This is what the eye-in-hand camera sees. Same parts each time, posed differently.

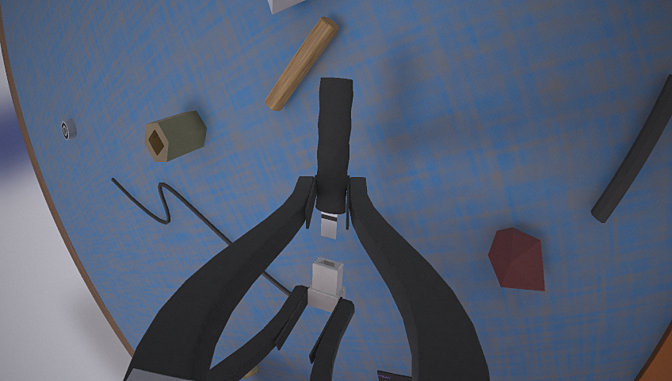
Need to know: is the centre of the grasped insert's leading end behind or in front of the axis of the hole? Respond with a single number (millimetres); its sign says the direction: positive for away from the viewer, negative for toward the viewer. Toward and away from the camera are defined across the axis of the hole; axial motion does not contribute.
0

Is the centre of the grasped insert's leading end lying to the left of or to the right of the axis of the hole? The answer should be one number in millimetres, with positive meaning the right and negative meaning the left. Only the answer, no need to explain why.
0

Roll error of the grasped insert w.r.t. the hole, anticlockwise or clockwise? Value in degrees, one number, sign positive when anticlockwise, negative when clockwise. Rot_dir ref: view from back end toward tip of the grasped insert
0

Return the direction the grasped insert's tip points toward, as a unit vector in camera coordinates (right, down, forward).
[-0.05, 0.91, 0.40]

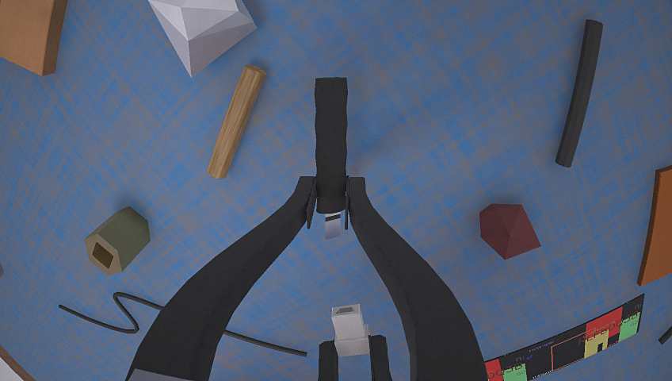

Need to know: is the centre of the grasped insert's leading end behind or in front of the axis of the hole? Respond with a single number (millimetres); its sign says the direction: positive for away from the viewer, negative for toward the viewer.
15

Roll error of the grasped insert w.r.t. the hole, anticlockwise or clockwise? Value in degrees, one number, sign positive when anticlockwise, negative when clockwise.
32

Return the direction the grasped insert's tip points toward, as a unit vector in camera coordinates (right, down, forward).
[0.00, 0.92, 0.38]

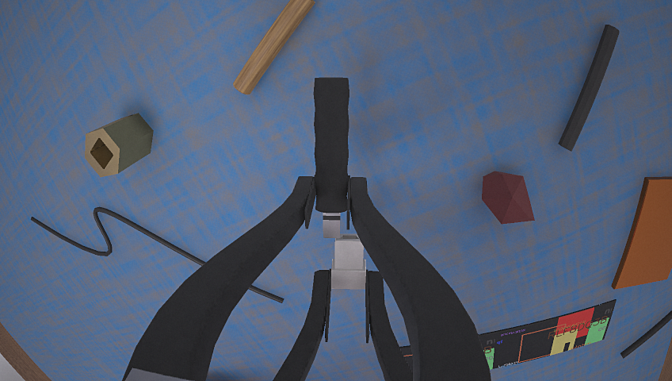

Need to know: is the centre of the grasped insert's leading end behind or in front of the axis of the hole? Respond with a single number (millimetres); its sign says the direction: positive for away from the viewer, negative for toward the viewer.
0

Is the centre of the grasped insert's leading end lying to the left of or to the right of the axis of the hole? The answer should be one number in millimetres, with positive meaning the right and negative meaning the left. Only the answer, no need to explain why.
-7

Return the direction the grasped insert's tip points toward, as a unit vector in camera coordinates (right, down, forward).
[0.00, 0.92, 0.38]

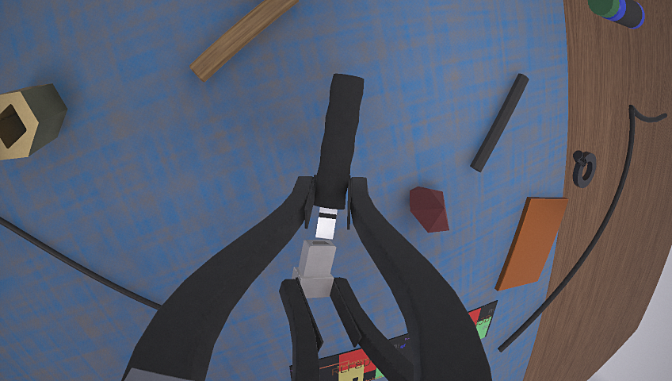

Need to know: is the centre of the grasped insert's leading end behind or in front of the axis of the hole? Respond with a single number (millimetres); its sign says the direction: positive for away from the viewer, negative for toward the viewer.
-1

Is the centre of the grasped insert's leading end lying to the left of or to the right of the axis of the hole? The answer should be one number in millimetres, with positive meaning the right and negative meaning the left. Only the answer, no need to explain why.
1

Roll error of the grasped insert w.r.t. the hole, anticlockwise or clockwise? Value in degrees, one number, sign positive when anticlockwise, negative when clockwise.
-20

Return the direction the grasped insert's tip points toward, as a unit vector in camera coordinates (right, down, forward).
[-0.15, 0.98, 0.14]

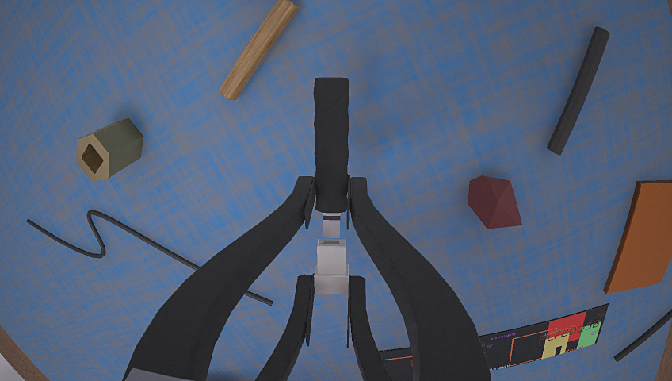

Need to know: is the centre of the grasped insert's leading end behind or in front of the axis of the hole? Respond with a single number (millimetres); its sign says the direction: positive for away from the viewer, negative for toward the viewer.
0

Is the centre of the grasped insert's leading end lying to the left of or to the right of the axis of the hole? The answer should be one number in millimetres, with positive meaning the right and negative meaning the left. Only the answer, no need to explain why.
0

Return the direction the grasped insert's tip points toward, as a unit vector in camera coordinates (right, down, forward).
[0.00, 0.92, 0.38]

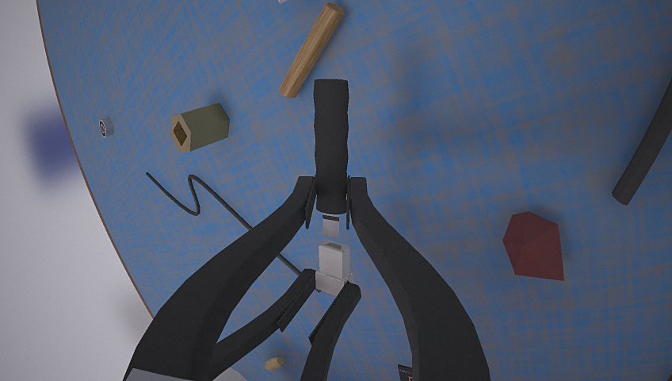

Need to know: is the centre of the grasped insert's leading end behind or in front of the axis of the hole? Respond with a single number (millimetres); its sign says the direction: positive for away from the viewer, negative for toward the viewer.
-2

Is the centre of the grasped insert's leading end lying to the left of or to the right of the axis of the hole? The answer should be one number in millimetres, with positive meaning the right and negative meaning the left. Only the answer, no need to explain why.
-1

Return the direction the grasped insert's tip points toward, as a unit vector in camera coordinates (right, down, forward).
[0.00, 0.89, 0.45]

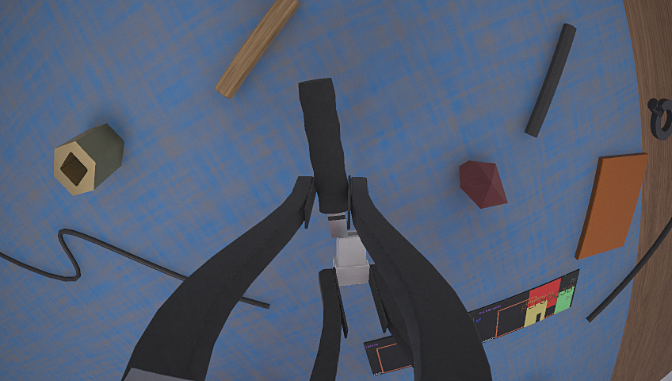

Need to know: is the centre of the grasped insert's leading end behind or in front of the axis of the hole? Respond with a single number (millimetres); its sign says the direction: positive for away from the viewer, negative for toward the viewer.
-3

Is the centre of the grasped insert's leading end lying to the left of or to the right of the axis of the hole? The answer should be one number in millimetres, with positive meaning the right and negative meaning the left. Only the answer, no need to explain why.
-5

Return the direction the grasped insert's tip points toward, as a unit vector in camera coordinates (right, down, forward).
[0.14, 0.90, 0.41]

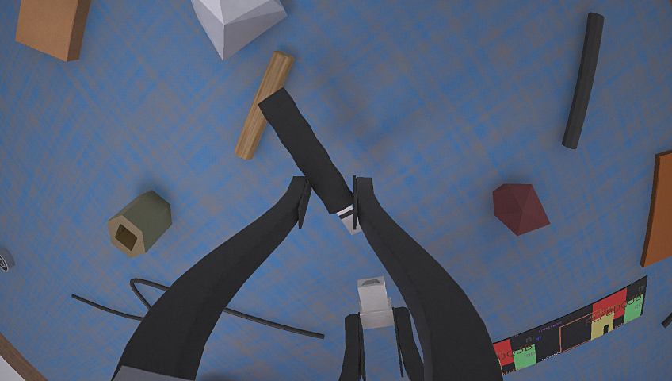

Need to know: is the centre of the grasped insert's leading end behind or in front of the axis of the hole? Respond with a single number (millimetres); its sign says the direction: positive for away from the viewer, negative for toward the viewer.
2

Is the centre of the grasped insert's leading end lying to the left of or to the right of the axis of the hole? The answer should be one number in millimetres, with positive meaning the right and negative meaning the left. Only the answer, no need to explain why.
-1

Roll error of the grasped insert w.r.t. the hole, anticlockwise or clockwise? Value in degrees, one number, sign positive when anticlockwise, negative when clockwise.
-7

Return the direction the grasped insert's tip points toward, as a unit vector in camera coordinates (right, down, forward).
[0.53, 0.80, 0.28]
